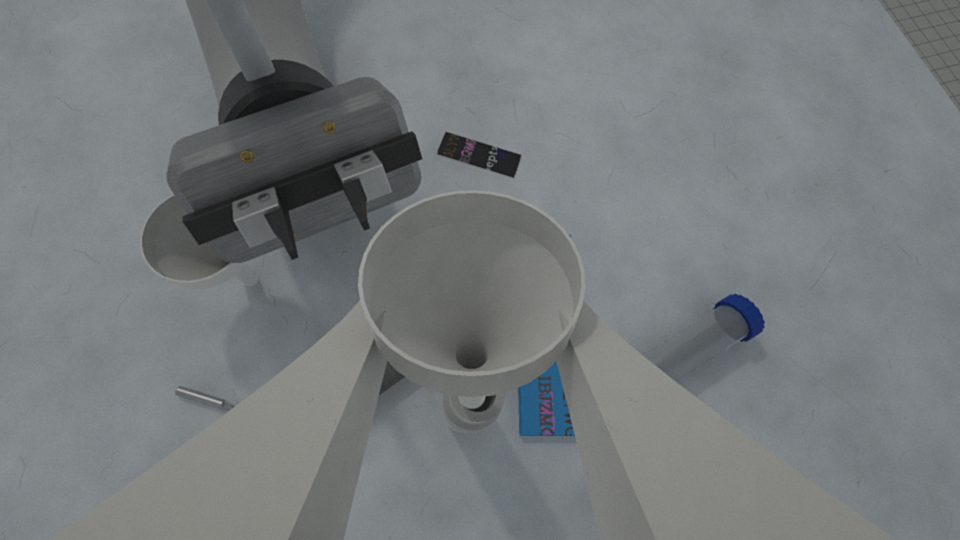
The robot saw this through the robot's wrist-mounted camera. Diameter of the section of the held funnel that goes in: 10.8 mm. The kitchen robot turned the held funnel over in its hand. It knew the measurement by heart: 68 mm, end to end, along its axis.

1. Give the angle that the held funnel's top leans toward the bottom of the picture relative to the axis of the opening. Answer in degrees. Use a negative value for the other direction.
-17
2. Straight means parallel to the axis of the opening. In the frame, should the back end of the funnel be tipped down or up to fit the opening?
down
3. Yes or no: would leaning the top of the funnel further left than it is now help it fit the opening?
no
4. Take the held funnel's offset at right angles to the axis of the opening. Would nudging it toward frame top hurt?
No
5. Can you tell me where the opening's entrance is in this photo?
[477, 392]
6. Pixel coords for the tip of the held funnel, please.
[471, 395]
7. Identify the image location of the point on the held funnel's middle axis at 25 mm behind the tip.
[471, 361]
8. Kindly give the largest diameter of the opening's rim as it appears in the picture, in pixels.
38
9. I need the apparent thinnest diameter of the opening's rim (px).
37
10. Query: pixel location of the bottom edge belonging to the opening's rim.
[477, 412]
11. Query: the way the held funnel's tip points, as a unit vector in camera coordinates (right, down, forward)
[0.00, 0.59, 0.81]
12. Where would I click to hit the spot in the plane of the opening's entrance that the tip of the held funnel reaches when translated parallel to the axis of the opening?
[471, 396]
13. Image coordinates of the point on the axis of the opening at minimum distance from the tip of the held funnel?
[478, 391]
